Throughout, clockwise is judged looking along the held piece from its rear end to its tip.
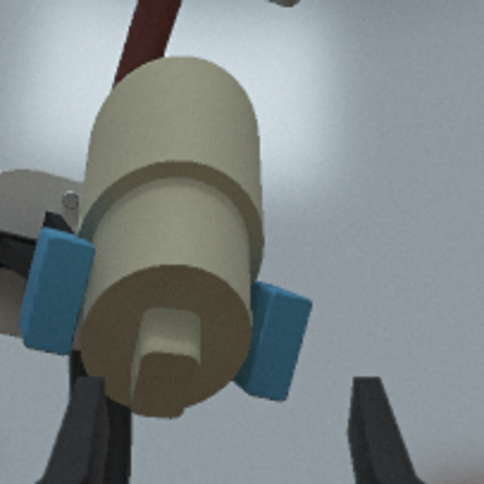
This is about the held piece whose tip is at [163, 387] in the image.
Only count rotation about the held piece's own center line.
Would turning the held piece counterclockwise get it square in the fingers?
Yes
